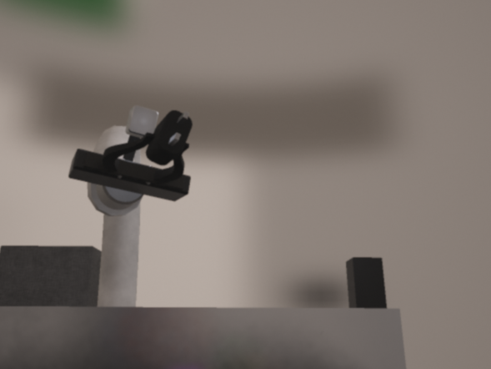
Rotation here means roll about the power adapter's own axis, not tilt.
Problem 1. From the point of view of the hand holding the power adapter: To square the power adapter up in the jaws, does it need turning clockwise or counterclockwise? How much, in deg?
12° clockwise

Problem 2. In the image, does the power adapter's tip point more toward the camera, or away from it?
Toward

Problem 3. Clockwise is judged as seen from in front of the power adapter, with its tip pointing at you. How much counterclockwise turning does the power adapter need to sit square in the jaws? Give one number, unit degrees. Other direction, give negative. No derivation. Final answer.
+12

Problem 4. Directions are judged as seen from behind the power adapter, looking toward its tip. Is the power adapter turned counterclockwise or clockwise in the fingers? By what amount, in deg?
12° counterclockwise
